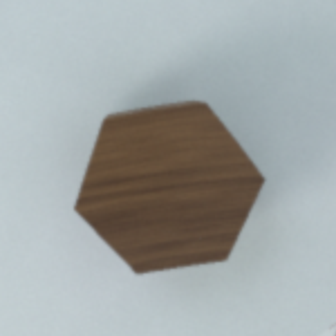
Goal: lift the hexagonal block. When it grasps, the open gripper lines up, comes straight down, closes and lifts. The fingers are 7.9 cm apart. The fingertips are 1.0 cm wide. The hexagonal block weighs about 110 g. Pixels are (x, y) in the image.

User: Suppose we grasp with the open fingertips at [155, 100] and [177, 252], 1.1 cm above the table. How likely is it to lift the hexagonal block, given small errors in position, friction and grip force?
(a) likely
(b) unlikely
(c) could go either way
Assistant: a
